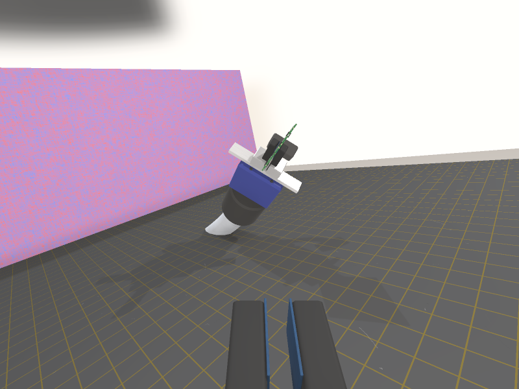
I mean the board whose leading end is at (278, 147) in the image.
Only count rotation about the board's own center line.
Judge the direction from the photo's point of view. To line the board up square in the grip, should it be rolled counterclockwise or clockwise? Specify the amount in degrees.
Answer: 5 degrees counterclockwise
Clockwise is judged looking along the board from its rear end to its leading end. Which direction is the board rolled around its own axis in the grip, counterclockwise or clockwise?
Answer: Counterclockwise
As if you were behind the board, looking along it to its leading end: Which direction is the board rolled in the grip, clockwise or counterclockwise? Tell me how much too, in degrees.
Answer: 5 degrees counterclockwise
